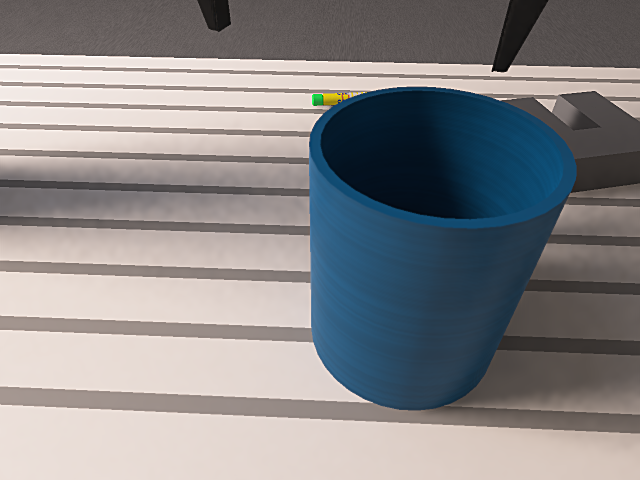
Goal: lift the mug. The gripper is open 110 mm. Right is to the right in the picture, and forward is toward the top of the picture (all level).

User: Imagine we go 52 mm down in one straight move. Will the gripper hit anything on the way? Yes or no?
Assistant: Yes
